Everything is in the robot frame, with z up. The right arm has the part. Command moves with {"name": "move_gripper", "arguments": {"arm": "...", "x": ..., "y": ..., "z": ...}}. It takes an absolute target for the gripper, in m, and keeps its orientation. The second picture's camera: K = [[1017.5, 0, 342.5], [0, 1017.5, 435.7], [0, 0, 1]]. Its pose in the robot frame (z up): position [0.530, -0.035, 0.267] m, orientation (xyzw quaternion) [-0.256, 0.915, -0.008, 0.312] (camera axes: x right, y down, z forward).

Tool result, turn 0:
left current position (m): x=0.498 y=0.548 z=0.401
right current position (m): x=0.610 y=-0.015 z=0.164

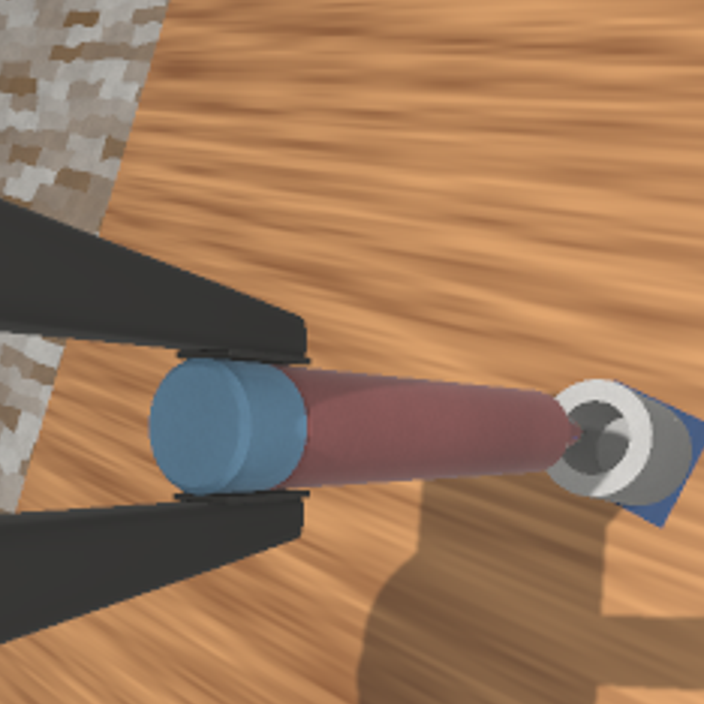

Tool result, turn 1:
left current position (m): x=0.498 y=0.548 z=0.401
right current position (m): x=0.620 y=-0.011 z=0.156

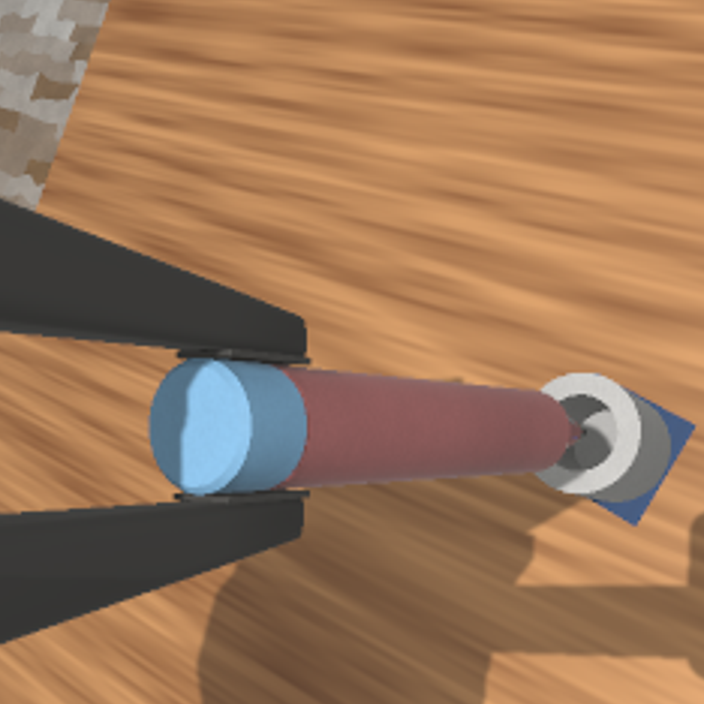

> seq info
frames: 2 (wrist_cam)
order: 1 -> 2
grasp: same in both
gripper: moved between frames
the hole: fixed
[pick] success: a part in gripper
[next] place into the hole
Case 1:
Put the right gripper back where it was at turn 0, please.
{"name": "move_gripper", "arguments": {"arm": "right", "x": 0.610, "y": -0.015, "z": 0.164}}
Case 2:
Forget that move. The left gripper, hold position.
{"name": "move_gripper", "arguments": {"arm": "left", "x": 0.498, "y": 0.548, "z": 0.401}}
